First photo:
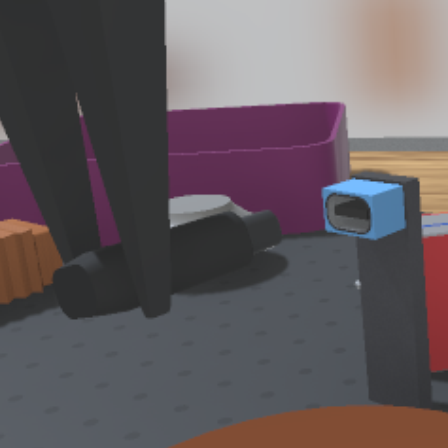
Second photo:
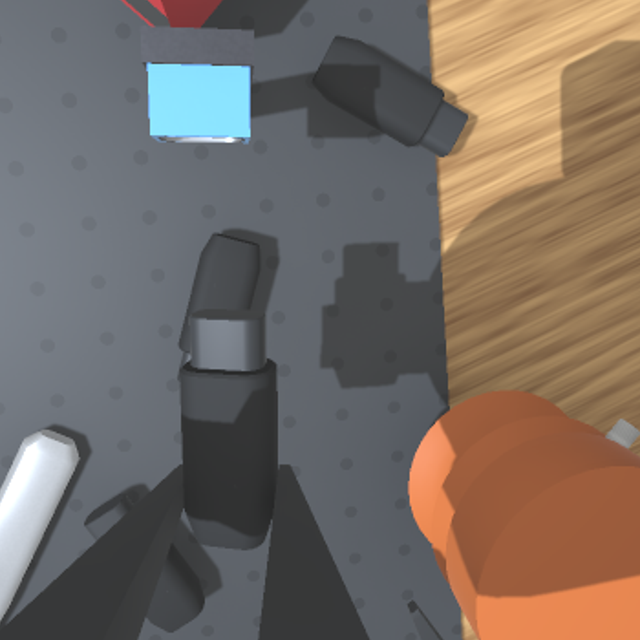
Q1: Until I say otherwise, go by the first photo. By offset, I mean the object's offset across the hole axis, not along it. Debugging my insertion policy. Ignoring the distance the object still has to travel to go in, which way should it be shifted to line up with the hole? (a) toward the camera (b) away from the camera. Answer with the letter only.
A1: b

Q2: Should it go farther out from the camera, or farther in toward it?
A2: Farther out from the camera, 5.1 mm.

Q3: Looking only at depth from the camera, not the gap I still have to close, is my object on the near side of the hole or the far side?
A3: It's on the near side.

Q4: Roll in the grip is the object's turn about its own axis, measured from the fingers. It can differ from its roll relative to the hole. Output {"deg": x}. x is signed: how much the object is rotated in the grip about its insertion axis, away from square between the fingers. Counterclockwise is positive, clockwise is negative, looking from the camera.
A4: {"deg": 9}

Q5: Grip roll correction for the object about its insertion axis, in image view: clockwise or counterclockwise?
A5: clockwise

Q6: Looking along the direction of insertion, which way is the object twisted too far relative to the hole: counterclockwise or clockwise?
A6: counterclockwise

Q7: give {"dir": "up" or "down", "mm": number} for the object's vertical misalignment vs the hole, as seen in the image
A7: {"dir": "up", "mm": 2.7}

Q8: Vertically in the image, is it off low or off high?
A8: High

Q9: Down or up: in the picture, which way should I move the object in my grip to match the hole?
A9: down
